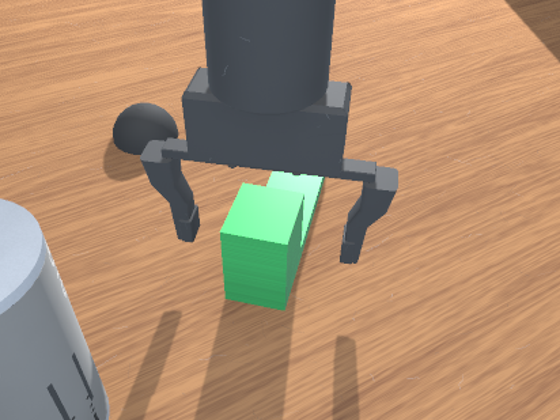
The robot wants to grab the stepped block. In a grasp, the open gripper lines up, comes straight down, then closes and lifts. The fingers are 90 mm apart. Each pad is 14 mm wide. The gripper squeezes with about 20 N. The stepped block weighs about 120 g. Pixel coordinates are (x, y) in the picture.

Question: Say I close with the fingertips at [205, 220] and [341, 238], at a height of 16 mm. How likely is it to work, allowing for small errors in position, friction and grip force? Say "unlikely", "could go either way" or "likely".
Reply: could go either way
